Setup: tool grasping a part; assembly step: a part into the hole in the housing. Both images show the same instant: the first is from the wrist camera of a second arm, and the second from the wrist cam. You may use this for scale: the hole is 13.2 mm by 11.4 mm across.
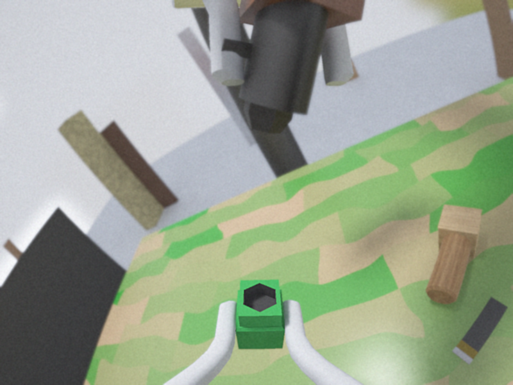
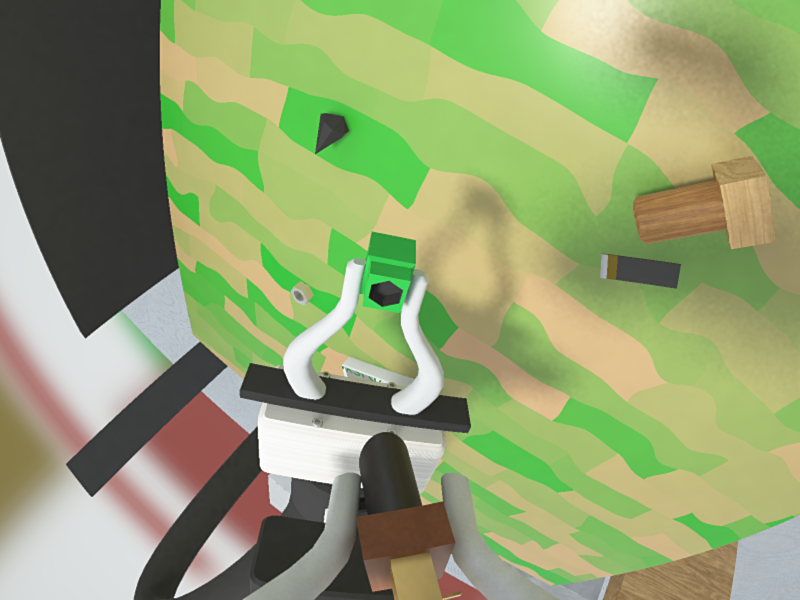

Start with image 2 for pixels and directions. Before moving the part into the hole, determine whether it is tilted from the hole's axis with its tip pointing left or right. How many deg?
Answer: 13° left

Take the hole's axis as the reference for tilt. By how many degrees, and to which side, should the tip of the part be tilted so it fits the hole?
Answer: 13° to the right

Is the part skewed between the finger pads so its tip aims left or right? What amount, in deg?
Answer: 12° left

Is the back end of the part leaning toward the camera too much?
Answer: Yes

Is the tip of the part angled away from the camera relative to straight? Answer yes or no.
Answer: yes

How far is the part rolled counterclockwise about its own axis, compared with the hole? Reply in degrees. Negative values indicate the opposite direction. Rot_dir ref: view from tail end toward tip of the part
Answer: +12

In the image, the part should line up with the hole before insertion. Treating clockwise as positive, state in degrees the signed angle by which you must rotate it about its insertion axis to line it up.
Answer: +12°

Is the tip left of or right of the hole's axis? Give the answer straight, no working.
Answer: Right

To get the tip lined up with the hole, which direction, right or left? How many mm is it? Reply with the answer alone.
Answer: 1.7 mm left
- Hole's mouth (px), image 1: x=259, y=296
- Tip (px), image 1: x=264, y=129
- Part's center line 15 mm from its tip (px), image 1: x=277, y=64
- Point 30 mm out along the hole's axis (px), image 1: x=258, y=230
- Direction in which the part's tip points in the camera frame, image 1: [-0.19, 0.91, 0.38]
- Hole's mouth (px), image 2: x=385, y=294
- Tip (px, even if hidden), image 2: x=380, y=444
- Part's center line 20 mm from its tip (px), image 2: x=394, y=512
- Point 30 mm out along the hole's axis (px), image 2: x=380, y=360
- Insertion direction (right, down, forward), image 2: [0.03, -0.69, 0.73]
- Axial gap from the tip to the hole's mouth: 58.4 mm
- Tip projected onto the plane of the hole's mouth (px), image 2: x=390, y=294
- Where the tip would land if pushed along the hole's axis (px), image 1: x=264, y=296
